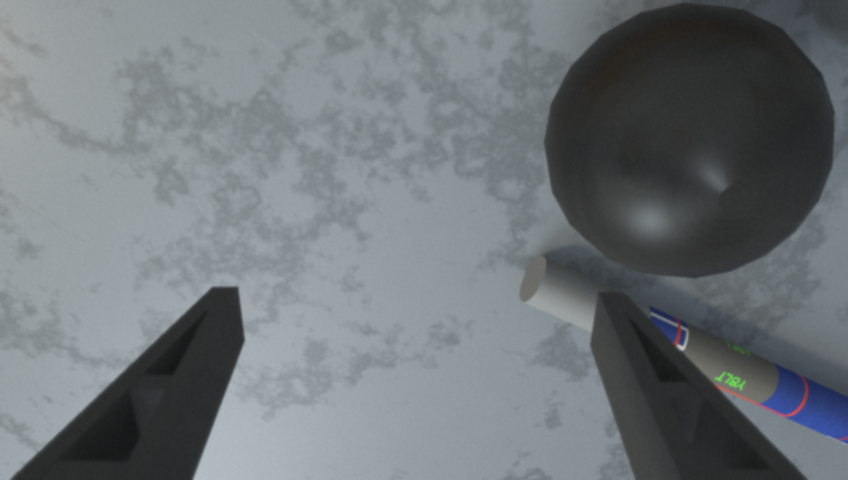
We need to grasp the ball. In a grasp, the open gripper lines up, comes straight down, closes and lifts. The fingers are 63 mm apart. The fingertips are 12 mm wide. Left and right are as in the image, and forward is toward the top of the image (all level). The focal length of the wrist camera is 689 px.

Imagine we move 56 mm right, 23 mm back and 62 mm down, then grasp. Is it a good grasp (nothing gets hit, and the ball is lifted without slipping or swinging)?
No.

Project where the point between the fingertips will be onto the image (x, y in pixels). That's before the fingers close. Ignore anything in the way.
[623, 261]

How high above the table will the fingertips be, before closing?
35 mm
